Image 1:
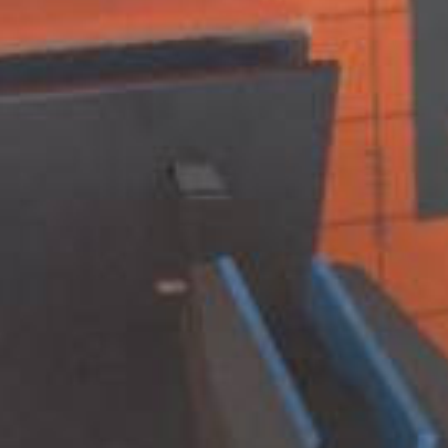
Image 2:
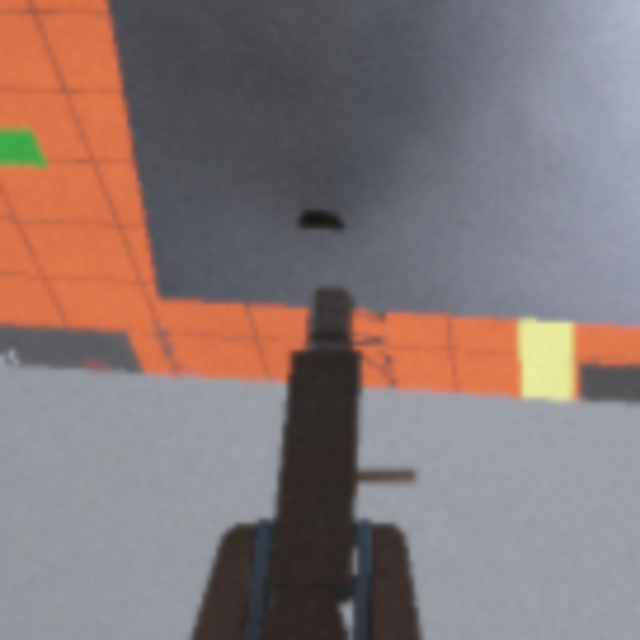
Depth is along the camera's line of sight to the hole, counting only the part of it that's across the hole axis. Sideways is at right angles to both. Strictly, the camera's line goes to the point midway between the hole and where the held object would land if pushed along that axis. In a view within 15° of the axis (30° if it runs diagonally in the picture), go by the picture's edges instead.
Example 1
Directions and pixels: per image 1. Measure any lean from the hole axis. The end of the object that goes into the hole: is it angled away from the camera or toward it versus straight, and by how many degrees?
Away from the camera, 7°

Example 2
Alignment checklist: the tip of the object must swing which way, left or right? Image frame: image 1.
left

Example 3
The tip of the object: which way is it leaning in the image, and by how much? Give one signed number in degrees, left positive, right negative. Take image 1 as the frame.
-4°

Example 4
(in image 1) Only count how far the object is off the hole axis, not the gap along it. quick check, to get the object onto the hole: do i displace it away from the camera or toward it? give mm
away from the camera, 4.6 mm
